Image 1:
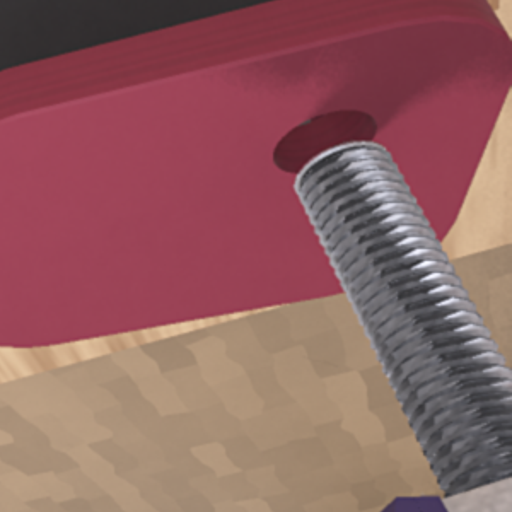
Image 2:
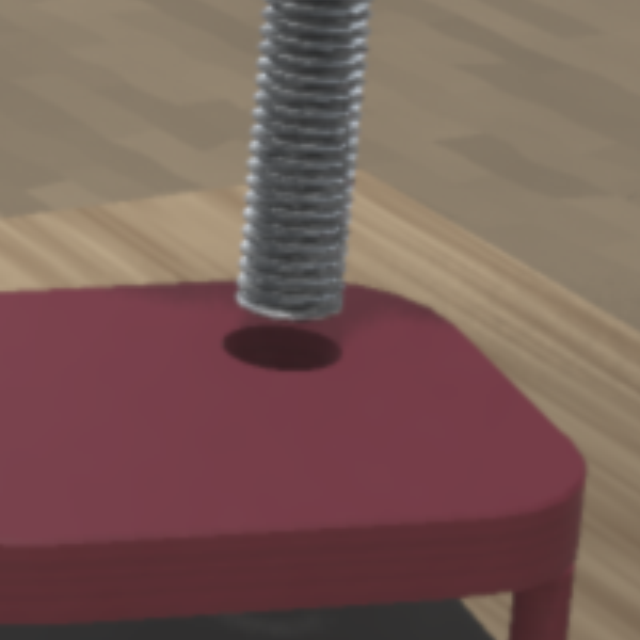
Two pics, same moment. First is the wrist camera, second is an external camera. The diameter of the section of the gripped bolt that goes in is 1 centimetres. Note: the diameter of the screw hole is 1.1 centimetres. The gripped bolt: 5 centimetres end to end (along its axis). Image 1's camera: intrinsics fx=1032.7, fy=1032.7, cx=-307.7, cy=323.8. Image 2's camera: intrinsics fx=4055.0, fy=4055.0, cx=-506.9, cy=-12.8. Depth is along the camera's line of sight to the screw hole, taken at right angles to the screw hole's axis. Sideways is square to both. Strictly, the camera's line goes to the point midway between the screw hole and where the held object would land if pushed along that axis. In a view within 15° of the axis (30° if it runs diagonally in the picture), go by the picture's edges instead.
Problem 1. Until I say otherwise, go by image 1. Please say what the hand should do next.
Swing the gripped bolt's tail end 2.3° left, pivoting on its tip. Then push it straight in.
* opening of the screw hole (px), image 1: (323, 143)
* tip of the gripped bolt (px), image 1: (339, 168)
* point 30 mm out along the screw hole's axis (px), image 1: (421, 361)
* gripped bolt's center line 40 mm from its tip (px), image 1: (502, 480)
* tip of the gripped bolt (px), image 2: (288, 305)
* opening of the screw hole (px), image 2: (281, 347)
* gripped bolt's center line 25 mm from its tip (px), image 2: (313, 45)
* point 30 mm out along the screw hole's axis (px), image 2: (306, 40)
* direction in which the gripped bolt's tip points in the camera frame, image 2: [-0.04, 0.96, 0.27]
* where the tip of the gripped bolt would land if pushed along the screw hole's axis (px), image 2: (285, 347)
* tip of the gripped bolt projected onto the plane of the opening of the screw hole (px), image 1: (327, 141)
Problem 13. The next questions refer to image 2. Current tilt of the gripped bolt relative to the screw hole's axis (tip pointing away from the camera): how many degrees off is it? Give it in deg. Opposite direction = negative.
-2.5
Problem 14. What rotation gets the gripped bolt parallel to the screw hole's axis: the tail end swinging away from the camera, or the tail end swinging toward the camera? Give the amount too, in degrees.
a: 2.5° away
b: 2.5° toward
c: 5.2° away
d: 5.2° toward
b
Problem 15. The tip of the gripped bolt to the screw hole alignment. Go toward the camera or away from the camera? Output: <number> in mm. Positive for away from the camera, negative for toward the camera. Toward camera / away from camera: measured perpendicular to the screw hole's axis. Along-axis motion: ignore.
-0.3
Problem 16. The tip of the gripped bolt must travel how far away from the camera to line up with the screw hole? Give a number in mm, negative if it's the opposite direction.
-0.3
